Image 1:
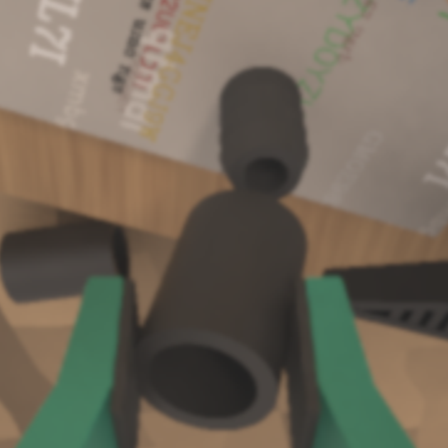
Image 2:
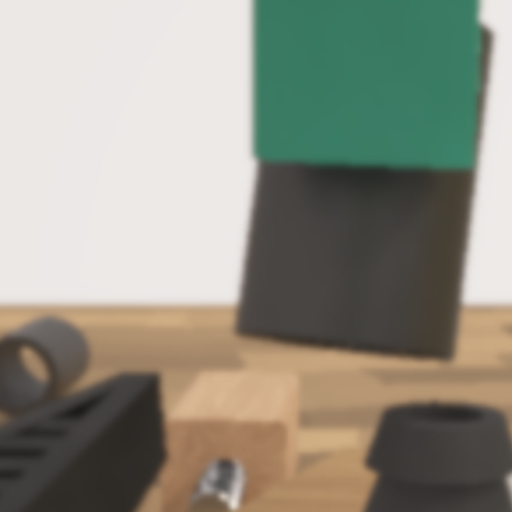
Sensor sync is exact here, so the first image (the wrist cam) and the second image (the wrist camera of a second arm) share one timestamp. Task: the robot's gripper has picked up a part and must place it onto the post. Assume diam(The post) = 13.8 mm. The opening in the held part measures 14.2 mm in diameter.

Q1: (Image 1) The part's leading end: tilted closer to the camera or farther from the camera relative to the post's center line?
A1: Farther
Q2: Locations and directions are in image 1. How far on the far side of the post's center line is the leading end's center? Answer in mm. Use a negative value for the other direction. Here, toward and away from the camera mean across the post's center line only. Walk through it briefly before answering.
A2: Image 1: leading end at (245, 240), post at (265, 175)
Image 2: leading end at (345, 349), post at (444, 414)
Let g be the gap along the axis, d the offset away from image 1's camera, and s the offset to the right in image 1
s ≈ -3.6 mm
In image 1 it looks 9.6 mm out along the axis: 0.64 g + 0.77 d + 0.02 s = 9.6
In image 2 it looks 5.4 mm out along the axis: 0.97 g - 0.03 d - 0.22 s = 5.4
Solving: g = 5.0 mm, d = 8.4 mm
=> 8.4
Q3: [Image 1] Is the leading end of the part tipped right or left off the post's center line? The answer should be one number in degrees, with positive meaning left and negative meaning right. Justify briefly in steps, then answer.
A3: Leading end at (245, 240)
20 mm back along its center line: (217, 331)
If it were straight, that would be at (249, 343)
The difference has a component of 31.1 px left
At about 7.41 px/mm, that's 31.1 / 7.41 = 4.2 mm
Its back end leans asin(4.2 / 20) = 12° that way, so its leading end points right
=> -12
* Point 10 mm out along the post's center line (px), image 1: (269, 221)
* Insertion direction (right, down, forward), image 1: [0.00, -0.76, 0.65]
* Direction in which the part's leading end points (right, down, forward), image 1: [0.22, -0.67, 0.70]
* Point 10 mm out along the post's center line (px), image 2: (448, 300)
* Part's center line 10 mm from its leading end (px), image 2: (359, 236)
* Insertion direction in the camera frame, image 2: [-0.05, 0.99, 0.16]
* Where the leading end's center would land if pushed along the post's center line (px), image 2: (343, 404)
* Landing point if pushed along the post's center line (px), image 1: (244, 218)
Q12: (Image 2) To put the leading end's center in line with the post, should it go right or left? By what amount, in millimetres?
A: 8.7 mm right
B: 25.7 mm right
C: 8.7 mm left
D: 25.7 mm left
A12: A
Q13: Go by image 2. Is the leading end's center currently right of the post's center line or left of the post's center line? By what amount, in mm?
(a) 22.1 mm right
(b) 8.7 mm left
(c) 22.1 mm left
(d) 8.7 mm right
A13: b
